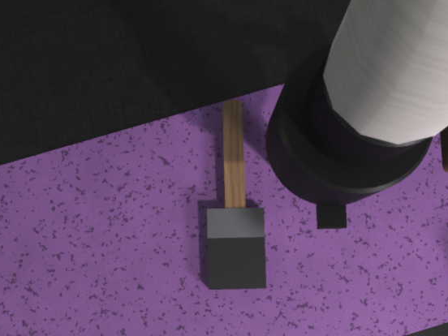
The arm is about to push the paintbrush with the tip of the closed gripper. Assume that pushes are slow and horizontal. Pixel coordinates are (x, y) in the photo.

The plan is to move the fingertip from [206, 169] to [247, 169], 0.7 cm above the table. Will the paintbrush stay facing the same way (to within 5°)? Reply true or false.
false
